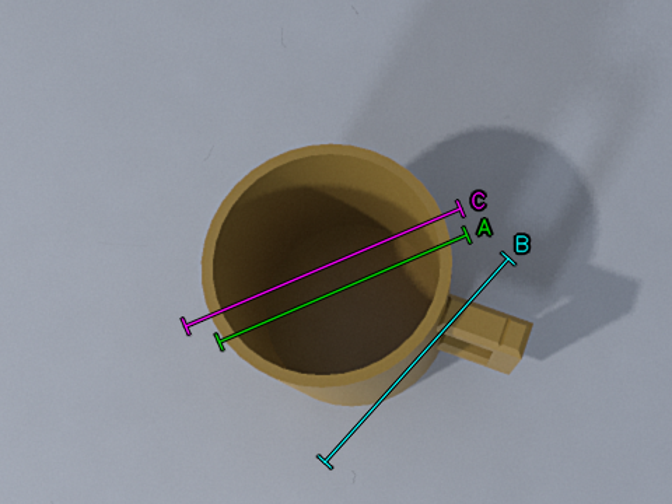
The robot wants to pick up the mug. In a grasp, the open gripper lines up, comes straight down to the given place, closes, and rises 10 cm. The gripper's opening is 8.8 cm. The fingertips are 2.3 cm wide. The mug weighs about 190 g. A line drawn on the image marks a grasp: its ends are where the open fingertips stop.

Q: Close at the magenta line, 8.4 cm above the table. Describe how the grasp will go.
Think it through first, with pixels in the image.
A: Open fingertips: (185, 326) and (460, 208)
Way in: clear.
Between the pads: nothing. They close 0.3 cm short of it.
Answer: The fingers miss it, and close on air.
